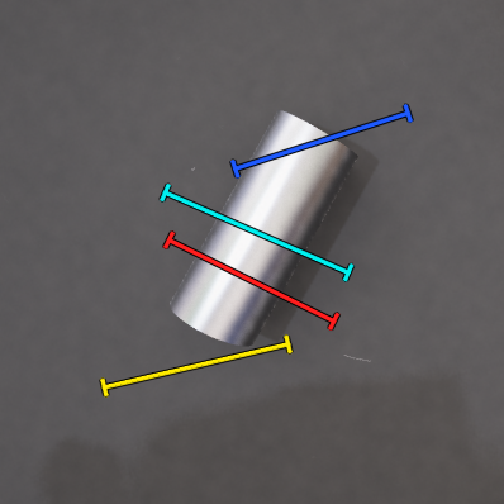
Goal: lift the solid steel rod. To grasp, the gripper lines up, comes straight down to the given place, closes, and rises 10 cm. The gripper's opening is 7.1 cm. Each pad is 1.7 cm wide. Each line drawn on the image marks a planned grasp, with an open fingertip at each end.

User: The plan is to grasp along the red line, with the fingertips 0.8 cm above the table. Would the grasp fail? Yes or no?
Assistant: No
